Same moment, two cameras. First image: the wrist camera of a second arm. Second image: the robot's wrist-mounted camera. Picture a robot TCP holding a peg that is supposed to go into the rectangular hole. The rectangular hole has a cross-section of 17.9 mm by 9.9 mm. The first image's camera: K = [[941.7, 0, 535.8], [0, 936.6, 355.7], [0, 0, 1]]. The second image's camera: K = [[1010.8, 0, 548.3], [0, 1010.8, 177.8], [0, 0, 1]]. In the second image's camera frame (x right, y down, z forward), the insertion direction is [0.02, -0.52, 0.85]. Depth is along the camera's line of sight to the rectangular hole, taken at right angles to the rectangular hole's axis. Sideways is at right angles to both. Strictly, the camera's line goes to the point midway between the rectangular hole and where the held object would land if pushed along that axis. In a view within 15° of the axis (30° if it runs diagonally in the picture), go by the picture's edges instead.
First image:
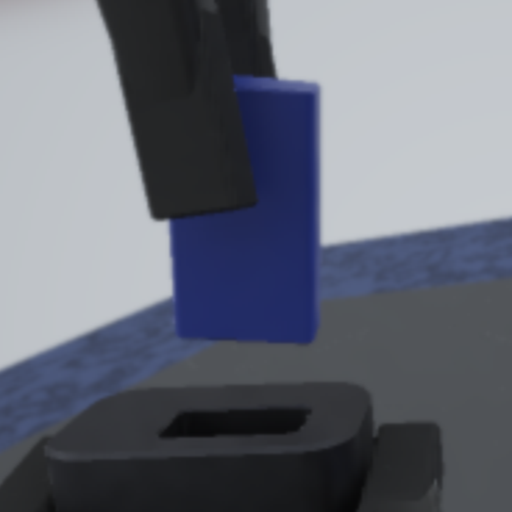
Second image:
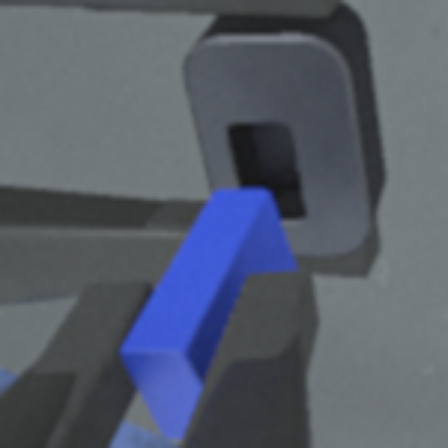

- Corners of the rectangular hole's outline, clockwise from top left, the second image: (223, 124), (288, 123), (306, 221), (245, 222)
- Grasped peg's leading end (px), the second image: (257, 233)
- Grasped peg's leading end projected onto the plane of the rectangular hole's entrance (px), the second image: (277, 189)
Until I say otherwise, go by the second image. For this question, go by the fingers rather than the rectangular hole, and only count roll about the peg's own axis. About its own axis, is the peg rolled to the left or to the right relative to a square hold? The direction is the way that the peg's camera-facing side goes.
Left
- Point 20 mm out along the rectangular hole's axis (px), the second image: (229, 248)
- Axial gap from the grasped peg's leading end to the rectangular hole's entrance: 12.0 mm
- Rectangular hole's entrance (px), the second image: (266, 174)
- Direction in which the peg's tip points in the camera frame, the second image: [0.11, -0.62, 0.78]
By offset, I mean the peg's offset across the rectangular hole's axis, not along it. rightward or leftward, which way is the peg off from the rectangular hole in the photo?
rightward
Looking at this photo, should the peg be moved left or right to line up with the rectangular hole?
It should be moved left.
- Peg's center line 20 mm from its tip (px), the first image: (246, 174)
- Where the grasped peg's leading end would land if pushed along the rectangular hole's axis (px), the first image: (261, 416)
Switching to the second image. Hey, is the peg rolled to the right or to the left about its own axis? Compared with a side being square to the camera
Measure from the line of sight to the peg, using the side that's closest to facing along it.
Left
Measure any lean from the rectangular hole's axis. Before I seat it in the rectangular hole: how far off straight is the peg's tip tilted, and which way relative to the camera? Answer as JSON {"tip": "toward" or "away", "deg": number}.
{"tip": "toward", "deg": 9}
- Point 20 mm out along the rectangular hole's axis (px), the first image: (216, 271)
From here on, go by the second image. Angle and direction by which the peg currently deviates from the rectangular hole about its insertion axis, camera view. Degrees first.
4° counterclockwise
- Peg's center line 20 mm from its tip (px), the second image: (206, 332)
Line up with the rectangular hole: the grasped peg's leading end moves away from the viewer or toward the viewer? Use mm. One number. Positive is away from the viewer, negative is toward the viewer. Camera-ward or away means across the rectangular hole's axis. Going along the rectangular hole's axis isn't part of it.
-1.9
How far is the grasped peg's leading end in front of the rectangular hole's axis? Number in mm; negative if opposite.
-1.9
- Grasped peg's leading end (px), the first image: (250, 329)
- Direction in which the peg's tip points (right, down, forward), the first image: [-0.09, 0.92, 0.39]
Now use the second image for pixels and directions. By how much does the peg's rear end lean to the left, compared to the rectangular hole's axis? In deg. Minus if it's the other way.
+1
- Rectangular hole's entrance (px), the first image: (236, 420)
